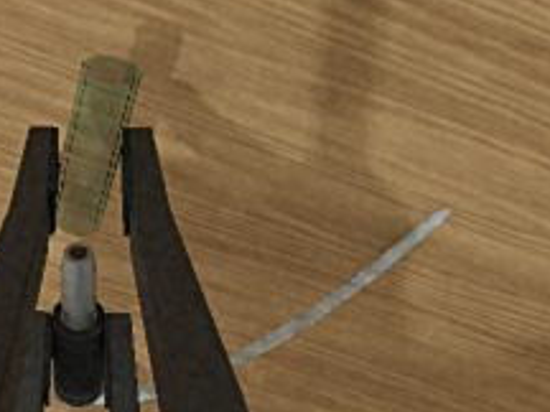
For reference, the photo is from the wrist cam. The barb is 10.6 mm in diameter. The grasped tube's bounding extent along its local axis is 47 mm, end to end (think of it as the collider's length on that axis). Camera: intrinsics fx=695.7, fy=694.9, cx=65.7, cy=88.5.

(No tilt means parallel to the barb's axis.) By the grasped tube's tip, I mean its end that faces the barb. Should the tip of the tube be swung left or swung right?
It should be swung right.

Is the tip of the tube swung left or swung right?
It's swung left.
